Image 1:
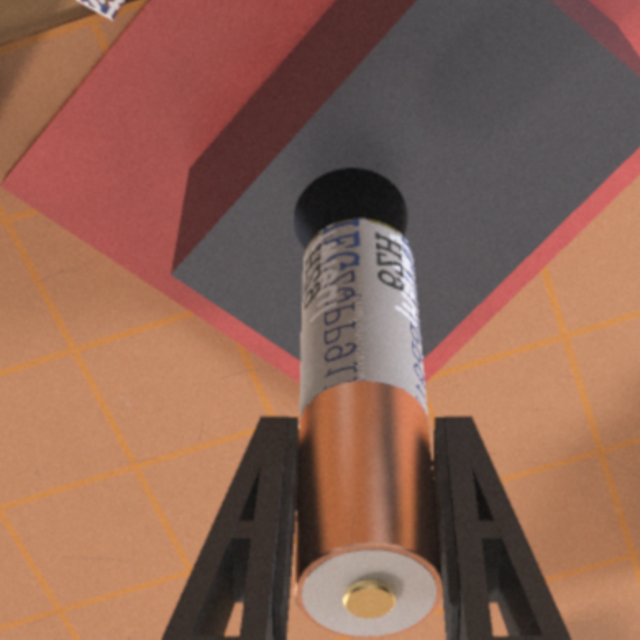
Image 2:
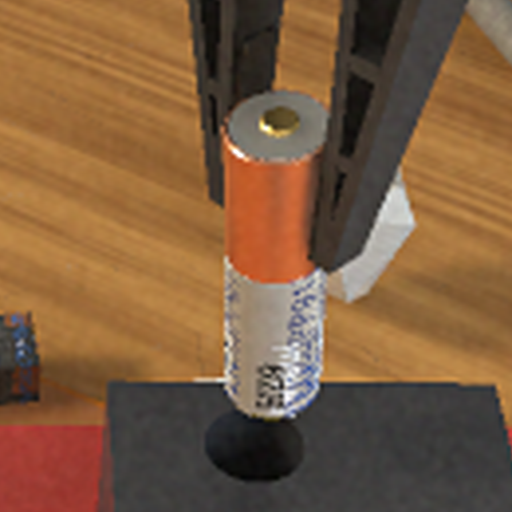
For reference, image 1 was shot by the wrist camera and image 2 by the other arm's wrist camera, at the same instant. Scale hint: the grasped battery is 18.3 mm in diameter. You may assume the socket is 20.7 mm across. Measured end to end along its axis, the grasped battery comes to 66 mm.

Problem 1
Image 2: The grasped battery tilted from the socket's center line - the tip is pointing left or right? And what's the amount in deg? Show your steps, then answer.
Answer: Tip at [272, 384]
50 mm back along its center line: [277, 193]
If it were straight, that would be at [311, 178]
The difference has a component of 30.8 px left
At about 5.87 px/mm, that's 30.8 / 5.87 = 5.2 mm
Its rear end leans asin(5.2 / 50) = 6° that way, so its tip points right
=> Right, 6 degrees
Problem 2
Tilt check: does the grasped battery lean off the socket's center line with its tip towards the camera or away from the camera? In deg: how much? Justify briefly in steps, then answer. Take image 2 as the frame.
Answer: If it were straight, the grasped battery would be seen about 46° from end-on
It's seen about 40° from end-on
Its rear end leans 46 - 40 = 6° towards the camera, so its tip points away from the camera
=> Away, 6 degrees
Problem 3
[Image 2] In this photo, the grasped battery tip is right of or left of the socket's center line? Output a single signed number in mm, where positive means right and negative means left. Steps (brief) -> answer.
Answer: Tip at [272, 384], socket at [254, 445]
Gap along the axis ≈ 17.2 mm
Pushed straight in, it lands at [260, 443]
Its miss has a component of 5.6 px right
Scale that way ≈ 4.93 px/mm
Offset = 5.6 / 4.93 = 1.1 mm
=> +1.1
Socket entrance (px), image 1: [350, 219]
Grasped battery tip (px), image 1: [358, 261]
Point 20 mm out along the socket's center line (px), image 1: [356, 276]
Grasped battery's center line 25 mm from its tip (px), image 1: [361, 366]
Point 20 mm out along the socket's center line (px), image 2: [267, 375]
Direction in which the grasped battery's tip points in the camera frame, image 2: [0.12, 0.55, 0.83]
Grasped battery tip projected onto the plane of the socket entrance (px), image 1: [353, 213]
